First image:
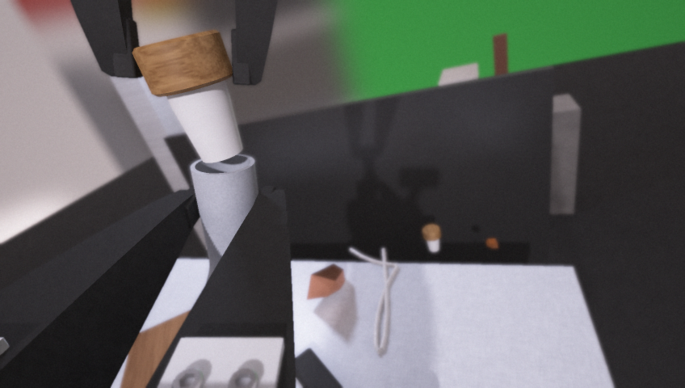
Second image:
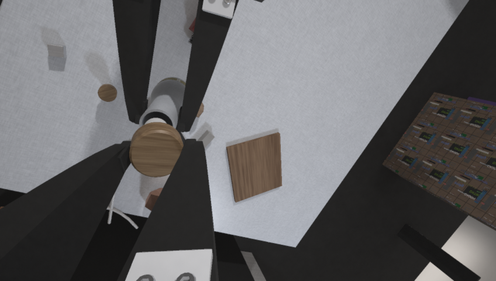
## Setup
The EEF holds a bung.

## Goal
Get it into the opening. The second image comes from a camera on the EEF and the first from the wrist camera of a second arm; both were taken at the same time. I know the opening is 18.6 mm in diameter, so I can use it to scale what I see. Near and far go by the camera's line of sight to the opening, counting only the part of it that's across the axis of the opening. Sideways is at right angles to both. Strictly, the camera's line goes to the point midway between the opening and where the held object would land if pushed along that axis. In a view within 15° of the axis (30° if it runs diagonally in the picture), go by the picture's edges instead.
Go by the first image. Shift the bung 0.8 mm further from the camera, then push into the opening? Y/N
No. That move goes the wrong way. Tilt the bung's rear end 12° to the right, pivoting on its tip. Shift the bung 0.8 mm nearer to the camera. Then guide it straight in.
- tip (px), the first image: [223, 153]
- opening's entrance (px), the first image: [223, 163]
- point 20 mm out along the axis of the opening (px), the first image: [214, 105]
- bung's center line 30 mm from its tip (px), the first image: [186, 64]
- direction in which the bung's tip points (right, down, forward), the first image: [0.21, 0.86, 0.47]
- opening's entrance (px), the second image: [157, 125]
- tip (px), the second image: [156, 128]
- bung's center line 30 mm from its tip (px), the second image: [157, 149]
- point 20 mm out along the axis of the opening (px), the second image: [150, 138]
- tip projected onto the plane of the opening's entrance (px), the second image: [157, 127]
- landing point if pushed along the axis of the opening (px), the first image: [224, 162]
